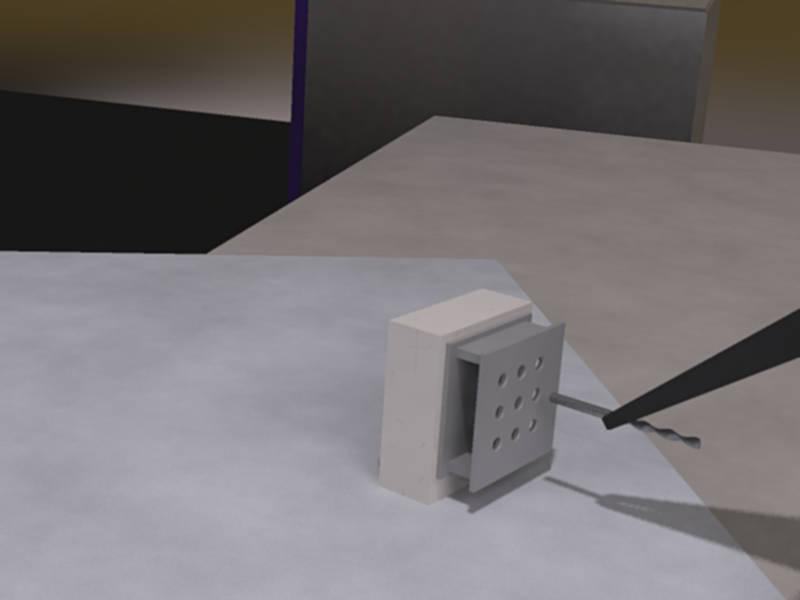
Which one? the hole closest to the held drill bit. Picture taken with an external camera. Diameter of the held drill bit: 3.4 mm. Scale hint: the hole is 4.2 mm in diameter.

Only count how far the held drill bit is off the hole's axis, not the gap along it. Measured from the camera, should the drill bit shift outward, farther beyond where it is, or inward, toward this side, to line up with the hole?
Outward

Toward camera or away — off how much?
2 mm toward the camera.
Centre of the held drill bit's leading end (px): [551, 396]
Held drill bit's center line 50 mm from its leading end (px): [695, 442]
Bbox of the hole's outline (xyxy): [533, 388, 540, 401]
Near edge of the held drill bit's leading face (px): [549, 396]
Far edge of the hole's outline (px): [539, 395]
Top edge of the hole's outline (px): [538, 388]
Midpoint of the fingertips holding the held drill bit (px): [610, 421]
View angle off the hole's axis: 62 degrees
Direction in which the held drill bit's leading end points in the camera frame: [-0.79, -0.23, 0.57]
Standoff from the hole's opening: 0.6 cm
